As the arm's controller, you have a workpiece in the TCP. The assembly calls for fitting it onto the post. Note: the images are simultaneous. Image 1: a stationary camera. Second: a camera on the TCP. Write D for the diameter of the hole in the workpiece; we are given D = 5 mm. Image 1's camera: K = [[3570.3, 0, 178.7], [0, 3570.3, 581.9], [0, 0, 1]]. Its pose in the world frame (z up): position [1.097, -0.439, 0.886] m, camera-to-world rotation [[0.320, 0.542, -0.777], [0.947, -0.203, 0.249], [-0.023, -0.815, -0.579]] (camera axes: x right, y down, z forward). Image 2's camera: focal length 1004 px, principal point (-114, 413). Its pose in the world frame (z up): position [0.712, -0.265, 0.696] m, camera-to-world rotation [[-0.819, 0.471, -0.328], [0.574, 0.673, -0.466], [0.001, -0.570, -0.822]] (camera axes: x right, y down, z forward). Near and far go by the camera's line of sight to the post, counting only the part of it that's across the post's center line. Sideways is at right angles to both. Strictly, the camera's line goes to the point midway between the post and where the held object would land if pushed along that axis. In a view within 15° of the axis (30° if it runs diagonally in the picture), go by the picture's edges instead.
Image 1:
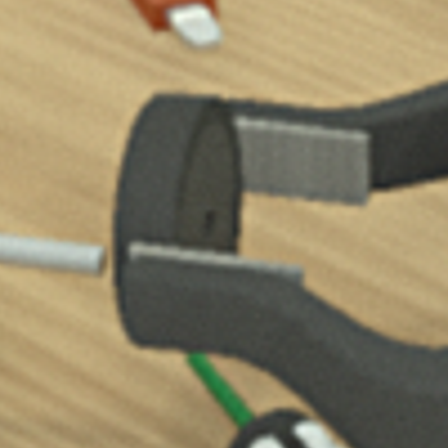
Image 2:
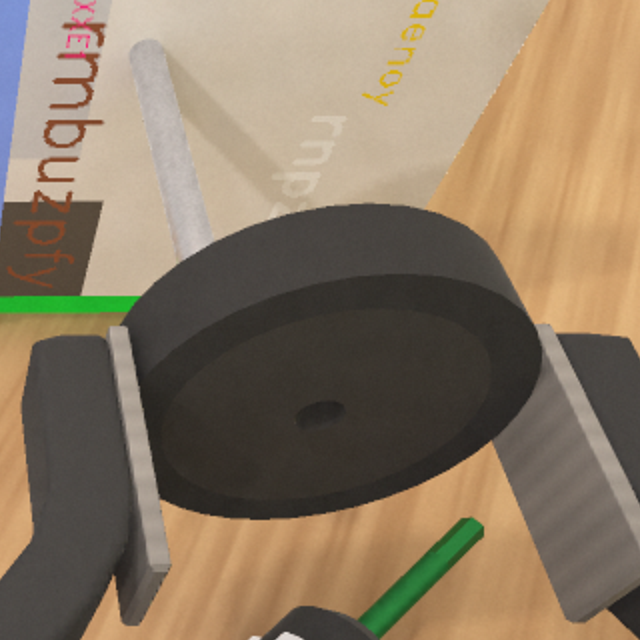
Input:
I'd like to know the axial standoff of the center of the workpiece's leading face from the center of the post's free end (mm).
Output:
6 mm

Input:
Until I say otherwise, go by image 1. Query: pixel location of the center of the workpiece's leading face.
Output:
(148, 220)

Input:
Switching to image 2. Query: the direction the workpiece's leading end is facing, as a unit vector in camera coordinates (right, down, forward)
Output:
[-0.01, -0.79, 0.61]

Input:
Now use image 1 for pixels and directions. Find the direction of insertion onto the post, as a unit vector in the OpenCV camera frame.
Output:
[-0.96, -0.14, 0.24]

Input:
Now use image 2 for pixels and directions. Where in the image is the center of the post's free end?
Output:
(215, 331)

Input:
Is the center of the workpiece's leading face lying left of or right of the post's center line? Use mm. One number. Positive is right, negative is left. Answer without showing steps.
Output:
+8

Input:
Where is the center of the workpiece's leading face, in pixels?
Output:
(295, 343)

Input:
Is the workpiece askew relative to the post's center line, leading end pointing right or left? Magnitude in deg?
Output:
left, 1.1°

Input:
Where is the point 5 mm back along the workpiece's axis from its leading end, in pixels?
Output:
(307, 379)

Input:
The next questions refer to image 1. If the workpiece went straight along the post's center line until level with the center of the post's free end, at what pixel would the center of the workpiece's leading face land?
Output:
(113, 216)

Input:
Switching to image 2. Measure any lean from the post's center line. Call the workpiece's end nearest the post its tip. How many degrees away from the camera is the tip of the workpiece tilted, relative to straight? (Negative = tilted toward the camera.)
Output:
2.5°

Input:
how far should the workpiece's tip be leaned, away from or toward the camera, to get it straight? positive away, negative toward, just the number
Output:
-2.5°

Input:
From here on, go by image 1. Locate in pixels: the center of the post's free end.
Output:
(103, 262)

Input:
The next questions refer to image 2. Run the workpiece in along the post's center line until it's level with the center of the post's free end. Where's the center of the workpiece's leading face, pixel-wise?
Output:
(282, 303)

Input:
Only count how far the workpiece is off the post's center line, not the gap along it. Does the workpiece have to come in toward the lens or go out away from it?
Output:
out

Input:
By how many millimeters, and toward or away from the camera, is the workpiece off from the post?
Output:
2 mm toward the camera.

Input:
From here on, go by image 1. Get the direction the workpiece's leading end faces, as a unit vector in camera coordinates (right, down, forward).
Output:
[-0.96, -0.10, 0.26]
